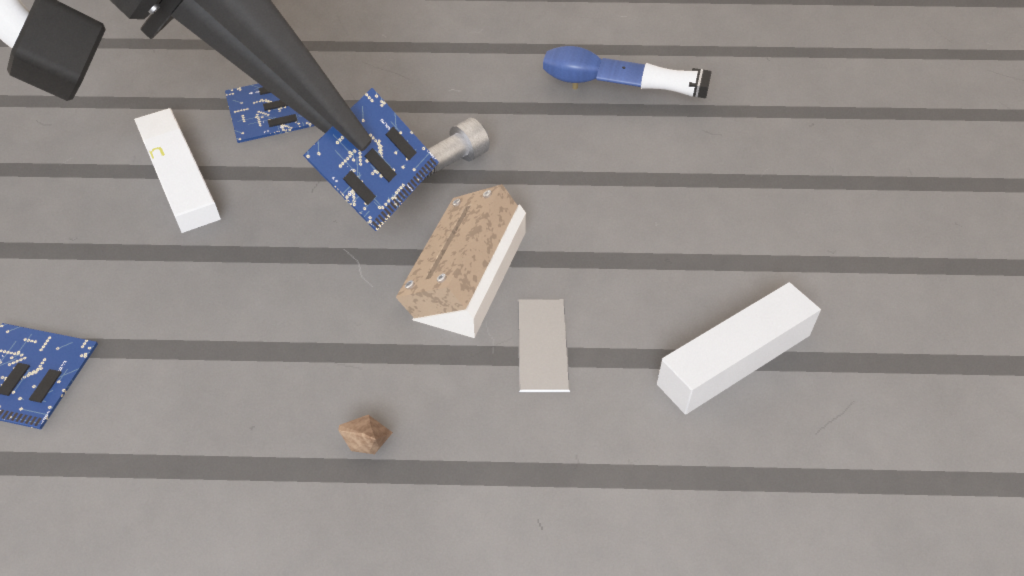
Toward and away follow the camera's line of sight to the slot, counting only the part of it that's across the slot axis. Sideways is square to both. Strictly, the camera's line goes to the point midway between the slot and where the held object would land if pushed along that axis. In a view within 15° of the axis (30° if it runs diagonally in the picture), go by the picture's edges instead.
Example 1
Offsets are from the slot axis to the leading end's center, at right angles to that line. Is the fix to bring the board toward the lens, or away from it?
Toward the lens, 8.7 mm.
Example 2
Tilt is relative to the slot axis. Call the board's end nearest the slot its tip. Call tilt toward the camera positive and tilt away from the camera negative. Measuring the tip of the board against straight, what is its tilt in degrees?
+11.7°
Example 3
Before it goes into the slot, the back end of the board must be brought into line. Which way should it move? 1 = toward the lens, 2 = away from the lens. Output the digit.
1
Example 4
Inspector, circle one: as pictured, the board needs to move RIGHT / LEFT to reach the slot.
Right
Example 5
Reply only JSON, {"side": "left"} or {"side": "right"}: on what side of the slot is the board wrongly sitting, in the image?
{"side": "left"}
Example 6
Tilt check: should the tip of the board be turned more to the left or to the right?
left
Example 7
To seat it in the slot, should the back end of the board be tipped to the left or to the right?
right
